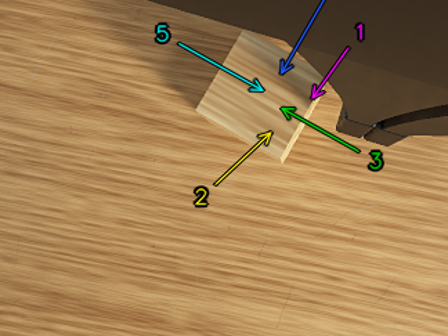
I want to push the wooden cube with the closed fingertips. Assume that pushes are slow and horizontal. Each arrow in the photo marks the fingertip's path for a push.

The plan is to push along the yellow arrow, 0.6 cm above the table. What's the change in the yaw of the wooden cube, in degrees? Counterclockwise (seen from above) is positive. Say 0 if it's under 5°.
14
